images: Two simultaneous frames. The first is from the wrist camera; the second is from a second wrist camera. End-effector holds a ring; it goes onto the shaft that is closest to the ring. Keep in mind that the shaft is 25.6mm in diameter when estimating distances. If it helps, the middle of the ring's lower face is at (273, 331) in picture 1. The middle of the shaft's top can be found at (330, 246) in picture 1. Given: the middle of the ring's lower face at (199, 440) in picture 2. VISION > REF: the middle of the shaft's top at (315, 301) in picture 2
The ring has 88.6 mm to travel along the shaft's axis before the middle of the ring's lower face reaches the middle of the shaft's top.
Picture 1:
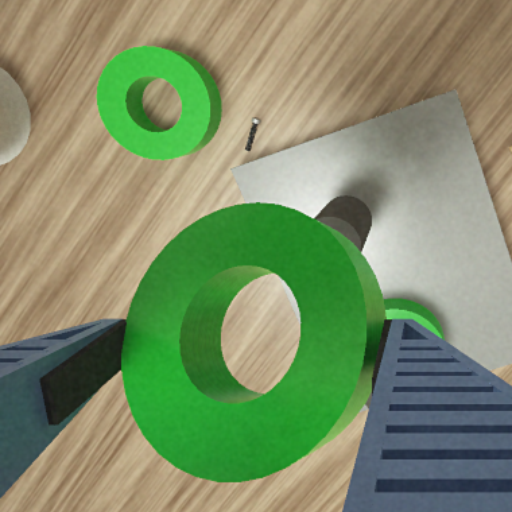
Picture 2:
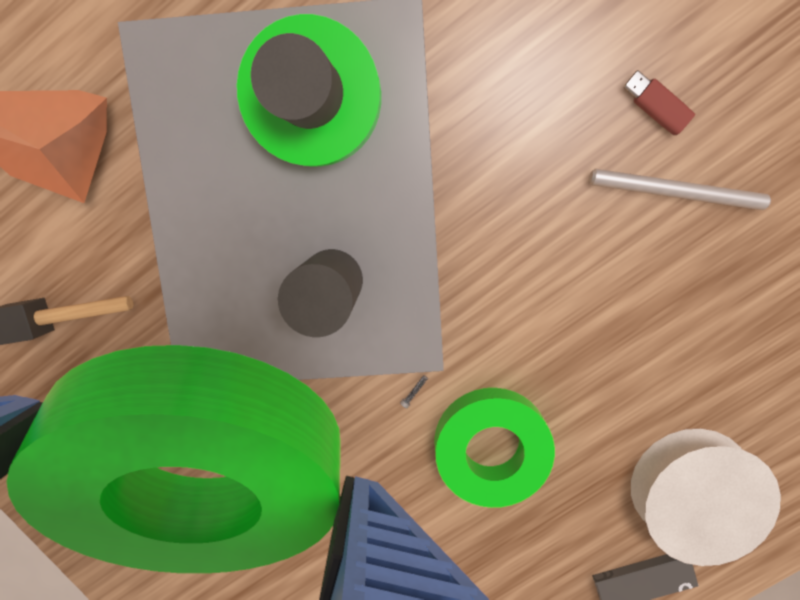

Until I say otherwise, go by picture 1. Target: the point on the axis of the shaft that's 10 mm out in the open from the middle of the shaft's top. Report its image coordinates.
(325, 254)

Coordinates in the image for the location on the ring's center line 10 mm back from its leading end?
(248, 331)

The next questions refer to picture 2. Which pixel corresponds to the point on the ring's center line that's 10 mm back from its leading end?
(187, 490)

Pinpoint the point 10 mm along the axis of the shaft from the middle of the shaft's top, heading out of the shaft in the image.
(309, 307)

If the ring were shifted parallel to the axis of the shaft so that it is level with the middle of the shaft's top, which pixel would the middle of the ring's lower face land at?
(295, 322)

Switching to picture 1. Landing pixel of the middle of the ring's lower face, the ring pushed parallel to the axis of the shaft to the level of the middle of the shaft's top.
(340, 225)

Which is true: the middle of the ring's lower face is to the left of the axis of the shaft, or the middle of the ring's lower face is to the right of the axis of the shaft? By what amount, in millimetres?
right, 5 mm

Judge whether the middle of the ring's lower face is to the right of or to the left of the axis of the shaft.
right

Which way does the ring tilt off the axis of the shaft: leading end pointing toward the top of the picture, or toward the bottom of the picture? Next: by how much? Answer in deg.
down, 27.2°

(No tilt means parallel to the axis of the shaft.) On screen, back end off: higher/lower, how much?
Higher, 27.2°

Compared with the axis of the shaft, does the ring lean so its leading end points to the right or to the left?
right

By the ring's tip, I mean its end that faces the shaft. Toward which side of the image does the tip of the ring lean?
Right

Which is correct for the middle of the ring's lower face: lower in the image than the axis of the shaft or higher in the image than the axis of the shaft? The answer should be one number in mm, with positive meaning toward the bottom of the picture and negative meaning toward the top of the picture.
-9

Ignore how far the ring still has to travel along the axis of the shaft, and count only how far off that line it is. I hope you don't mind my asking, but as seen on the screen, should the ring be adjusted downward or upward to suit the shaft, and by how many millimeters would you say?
Downward, 9 mm

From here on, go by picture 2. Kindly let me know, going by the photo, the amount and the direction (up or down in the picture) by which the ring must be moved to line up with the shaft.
Up, 7 mm

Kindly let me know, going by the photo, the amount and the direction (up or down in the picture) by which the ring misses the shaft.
Down, 7 mm
